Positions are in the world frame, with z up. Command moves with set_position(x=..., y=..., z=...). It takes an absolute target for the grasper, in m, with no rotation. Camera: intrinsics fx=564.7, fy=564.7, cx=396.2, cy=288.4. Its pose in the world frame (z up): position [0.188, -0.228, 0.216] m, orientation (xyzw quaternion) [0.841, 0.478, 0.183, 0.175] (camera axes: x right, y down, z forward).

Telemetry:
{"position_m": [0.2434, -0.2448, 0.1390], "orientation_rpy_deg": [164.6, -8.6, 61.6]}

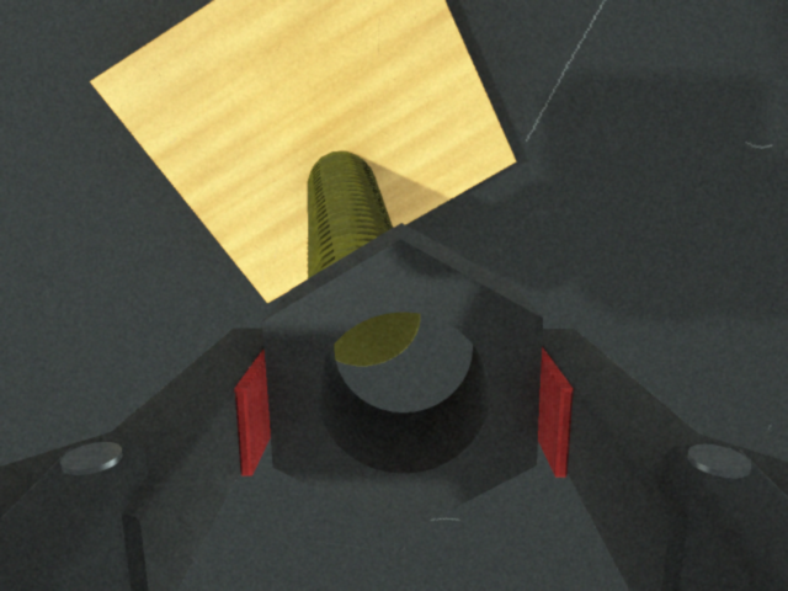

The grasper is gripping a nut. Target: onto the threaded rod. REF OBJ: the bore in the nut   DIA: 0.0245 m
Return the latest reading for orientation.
[164.6, -8.6, 61.6]

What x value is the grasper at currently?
0.2434 m
